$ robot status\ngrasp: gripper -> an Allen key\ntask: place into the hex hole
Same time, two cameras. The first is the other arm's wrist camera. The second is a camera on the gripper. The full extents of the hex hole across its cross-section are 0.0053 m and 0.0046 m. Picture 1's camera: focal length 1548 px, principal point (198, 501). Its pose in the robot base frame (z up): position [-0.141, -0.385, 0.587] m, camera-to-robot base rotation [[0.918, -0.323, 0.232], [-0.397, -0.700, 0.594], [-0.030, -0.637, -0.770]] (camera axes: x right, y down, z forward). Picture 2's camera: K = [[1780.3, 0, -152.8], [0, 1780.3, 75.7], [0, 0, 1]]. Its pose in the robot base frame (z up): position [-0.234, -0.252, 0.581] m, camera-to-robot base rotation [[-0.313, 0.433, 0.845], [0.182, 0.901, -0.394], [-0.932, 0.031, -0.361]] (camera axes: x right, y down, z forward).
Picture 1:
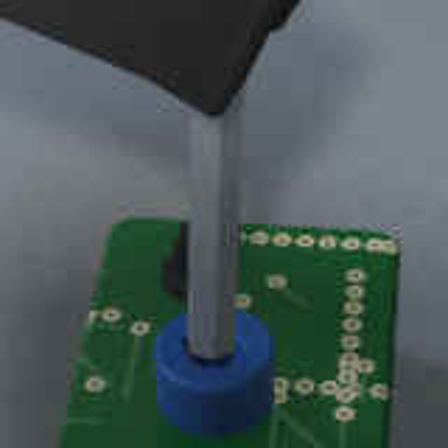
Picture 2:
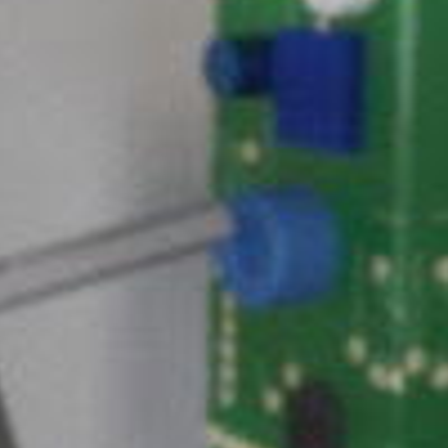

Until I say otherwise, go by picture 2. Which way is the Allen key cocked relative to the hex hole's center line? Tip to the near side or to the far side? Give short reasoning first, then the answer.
If it were straight, the Allen key would be seen about 57° from end-on
It's seen about 61° from end-on
Its rear end leans 61 - 57 = 4° to the far side, so its tip points to the near side
So: Near side

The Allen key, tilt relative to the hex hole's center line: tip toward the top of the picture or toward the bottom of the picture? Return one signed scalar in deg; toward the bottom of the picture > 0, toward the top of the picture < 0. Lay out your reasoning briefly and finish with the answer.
Tip at (221, 220)
10 mm back along its center line: (123, 249)
If it were straight, that would be at (123, 226)
The difference has a component of 22.1 px toward the bottom of the picture
At about 11.54 px/mm, that's 22.1 / 11.54 = 1.9 mm
Its rear end leans asin(1.9 / 10) = 11° that way, so its tip points toward the top of the picture
So: -11
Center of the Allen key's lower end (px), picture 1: (210, 347)
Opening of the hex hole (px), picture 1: (214, 344)
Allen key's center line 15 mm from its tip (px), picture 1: (215, 189)
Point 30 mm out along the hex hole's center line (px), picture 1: (206, 51)
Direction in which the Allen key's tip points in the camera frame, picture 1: [-0.02, 0.78, 0.63]
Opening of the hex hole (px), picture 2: (243, 248)
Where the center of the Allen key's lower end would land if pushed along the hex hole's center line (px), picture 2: (244, 218)
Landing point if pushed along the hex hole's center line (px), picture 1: (211, 367)
